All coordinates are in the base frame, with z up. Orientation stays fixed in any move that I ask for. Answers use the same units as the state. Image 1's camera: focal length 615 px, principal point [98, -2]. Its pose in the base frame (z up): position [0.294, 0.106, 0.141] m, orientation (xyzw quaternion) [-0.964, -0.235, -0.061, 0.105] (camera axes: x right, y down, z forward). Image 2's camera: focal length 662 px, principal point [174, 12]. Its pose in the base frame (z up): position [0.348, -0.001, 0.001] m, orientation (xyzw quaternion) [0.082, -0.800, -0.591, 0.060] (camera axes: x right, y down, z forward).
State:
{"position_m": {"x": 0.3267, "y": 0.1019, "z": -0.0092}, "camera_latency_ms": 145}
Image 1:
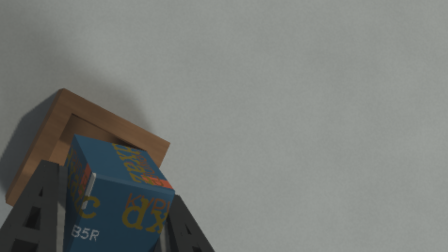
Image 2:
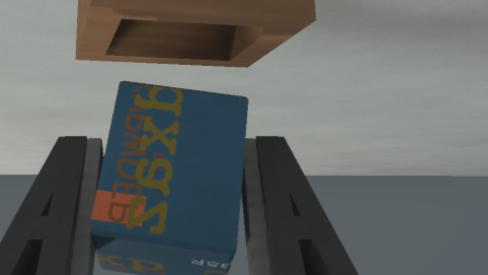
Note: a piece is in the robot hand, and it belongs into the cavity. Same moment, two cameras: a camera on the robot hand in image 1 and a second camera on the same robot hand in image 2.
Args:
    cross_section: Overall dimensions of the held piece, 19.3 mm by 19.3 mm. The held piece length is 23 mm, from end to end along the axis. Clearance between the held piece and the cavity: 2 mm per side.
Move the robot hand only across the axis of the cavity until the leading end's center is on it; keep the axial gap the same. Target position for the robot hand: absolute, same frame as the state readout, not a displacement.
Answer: {"x": 0.3266, "y": 0.1021, "z": -0.0092}
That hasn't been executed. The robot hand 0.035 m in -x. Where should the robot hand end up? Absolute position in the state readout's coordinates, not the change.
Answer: {"x": 0.2917, "y": 0.1019, "z": -0.0092}
